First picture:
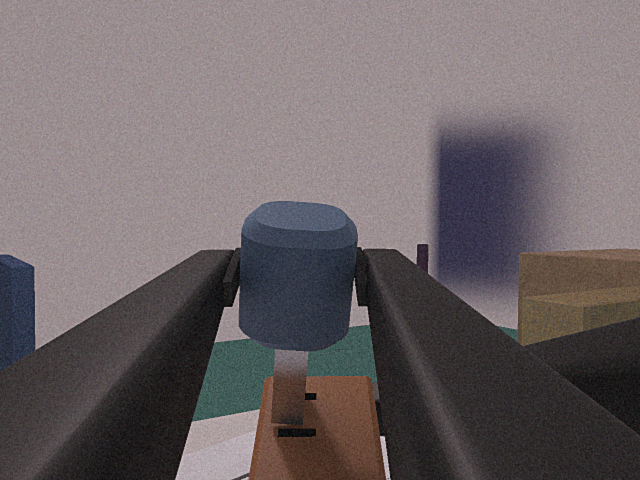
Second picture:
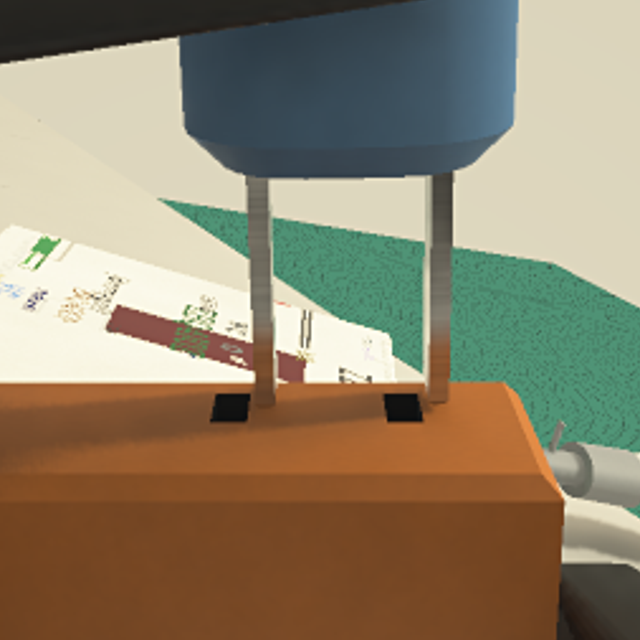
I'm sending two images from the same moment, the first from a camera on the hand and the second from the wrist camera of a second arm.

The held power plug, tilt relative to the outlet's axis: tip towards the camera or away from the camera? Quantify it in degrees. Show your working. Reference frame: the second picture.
Tip at (351, 392)
20 mm back along its center line: (348, 119)
If it were straight, that would be at (353, 115)
The difference has a component of 2.7 px towards the camera
At about 1.65 px/mm, that's 2.7 / 1.65 = 1.6 mm
Its rear end leans asin(1.6 / 20) = 5° that way, so its tip points away from the camera
Answer: 5 degrees away

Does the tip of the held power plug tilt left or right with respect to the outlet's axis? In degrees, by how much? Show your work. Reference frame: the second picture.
Tip at (351, 392)
20 mm back along its center line: (348, 119)
If it were straight, that would be at (353, 115)
The difference has a component of 6.0 px left
At about 14.36 px/mm, that's 6.0 / 14.36 = 0.4 mm
Its rear end leans asin(0.4 / 20) = 1° that way, so its tip points right
Answer: 1 degree right

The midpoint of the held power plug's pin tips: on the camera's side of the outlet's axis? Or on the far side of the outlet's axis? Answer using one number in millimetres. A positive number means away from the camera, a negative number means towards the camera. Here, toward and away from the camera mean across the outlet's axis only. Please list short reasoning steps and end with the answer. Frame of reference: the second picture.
The second picture: tip at (351, 392), outlet at (316, 407)
The first picture: tip at (288, 404), outlet at (298, 413)
Let g be the gap along the axis, d the offset away from the second picture's camera, and s the offset to the right in the second picture
s ≈ 2.5 mm
In the second picture it looks 1.1 mm out along the axis: 0.96 g + 0.28 d = 1.1
In the first picture it looks -2.0 mm across the axis (right is positive): -1.0 d + 0.06 s = -2.0
Solving: g = 0.5 mm, d = 2.2 mm
Answer: 2.2

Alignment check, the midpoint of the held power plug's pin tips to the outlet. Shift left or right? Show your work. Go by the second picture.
Tip at (351, 392), outlet at (316, 407)
Gap along the axis ≈ 0.5 mm
Pushed straight in, it lands at (350, 399)
Its miss has a component of 34.1 px right
Scale that way ≈ 13.42 px/mm
Offset = 34.1 / 13.42 = 2.5 mm
Answer: Left
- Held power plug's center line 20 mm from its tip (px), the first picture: (294, 318)
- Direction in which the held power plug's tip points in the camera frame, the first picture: [-0.07, 0.94, 0.34]
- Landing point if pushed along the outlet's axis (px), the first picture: (288, 406)
